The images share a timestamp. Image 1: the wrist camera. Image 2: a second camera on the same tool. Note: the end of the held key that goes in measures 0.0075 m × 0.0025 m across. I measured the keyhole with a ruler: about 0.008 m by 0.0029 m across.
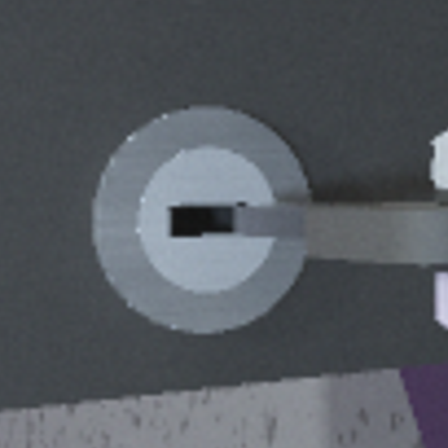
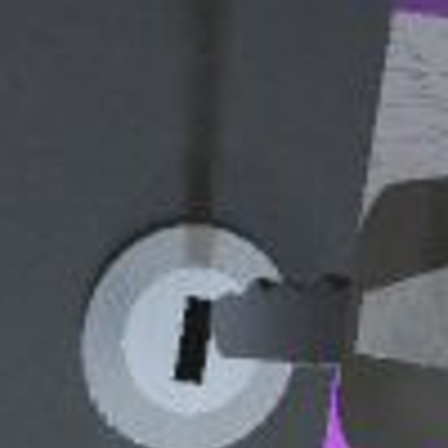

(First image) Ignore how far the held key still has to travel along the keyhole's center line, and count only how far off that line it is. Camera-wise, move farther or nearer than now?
Nearer

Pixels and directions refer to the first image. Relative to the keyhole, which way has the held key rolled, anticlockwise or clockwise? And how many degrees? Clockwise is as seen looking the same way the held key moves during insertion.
0°

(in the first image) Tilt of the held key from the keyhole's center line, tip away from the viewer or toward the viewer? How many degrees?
2° toward

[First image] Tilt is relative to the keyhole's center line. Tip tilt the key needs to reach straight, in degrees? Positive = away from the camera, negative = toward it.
+2°

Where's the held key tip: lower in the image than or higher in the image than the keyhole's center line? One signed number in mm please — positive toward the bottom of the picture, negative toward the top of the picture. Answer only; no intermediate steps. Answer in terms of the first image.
-0.3

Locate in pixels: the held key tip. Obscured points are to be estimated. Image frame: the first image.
(258, 218)

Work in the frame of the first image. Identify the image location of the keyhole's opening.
(209, 219)

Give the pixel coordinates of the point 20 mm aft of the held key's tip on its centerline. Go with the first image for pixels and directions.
(368, 223)

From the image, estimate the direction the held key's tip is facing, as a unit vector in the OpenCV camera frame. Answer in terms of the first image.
[-0.58, 0.01, 0.82]

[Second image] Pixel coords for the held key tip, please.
(223, 315)

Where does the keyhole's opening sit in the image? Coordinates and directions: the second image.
(194, 340)

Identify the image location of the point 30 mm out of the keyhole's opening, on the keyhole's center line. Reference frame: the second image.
(357, 367)

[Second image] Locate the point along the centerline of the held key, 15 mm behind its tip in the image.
(304, 317)

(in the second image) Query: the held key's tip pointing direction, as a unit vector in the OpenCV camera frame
[-0.58, 0.01, 0.82]

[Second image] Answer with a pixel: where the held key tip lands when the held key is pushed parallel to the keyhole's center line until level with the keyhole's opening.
(198, 312)

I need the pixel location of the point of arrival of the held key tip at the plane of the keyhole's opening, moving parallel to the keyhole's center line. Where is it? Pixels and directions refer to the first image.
(235, 217)
